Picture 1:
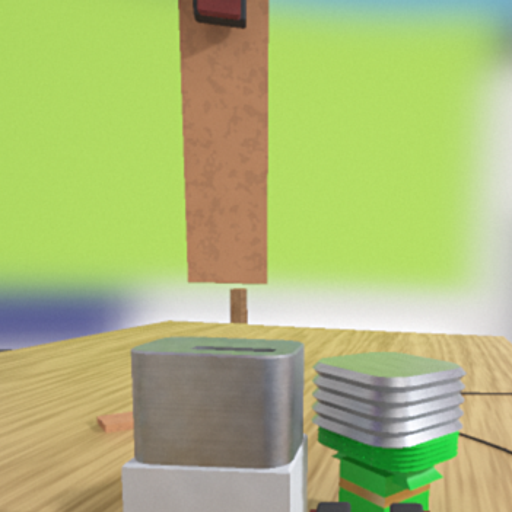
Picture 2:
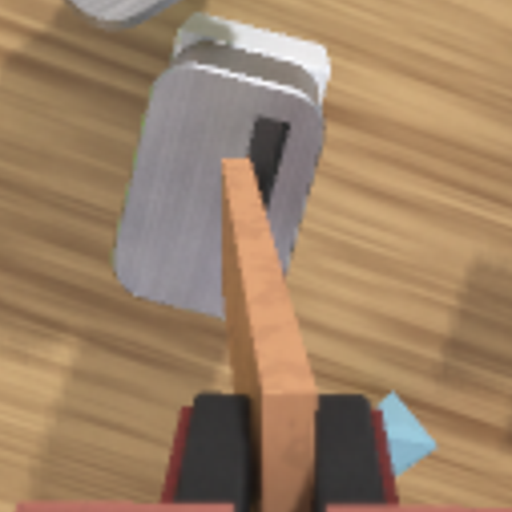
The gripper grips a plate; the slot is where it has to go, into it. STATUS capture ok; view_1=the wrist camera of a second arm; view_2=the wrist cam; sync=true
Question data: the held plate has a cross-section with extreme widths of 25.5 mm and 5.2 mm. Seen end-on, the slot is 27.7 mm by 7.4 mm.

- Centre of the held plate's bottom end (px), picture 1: [228, 282]
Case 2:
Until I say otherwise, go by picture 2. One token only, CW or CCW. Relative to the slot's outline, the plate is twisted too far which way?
CCW
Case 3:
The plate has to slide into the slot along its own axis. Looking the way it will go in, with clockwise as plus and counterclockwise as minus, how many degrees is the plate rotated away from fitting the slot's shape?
-14°
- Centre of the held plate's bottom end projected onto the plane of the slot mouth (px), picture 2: [241, 188]
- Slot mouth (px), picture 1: [234, 349]
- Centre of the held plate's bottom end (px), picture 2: [235, 222]
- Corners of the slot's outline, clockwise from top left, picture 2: [257, 114], [291, 123], [258, 244], [225, 236]
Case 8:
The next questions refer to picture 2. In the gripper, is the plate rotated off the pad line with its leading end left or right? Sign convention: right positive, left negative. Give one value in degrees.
-7
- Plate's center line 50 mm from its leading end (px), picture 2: [256, 340]
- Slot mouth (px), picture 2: [257, 180]
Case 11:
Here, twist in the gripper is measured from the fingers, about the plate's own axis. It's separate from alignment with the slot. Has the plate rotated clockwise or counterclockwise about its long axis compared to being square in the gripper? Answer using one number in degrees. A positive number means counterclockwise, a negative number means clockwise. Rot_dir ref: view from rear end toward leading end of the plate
0
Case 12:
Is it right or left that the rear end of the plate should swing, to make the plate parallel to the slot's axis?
Left
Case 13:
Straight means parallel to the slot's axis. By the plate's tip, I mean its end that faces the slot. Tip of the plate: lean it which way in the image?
Right
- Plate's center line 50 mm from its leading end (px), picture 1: [226, 123]
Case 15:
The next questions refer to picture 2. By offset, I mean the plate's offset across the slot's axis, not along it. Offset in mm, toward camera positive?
-2.3 mm
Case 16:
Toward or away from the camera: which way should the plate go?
Toward the camera
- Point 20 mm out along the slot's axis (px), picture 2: [254, 209]
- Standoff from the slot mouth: 22.2 mm
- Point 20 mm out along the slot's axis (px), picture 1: [233, 289]
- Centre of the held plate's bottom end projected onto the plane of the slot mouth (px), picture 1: [229, 347]
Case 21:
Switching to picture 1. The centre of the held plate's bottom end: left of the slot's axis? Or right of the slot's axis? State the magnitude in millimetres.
Left, 1.7 mm
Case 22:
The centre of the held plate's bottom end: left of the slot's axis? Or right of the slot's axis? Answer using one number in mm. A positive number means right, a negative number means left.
-1.7
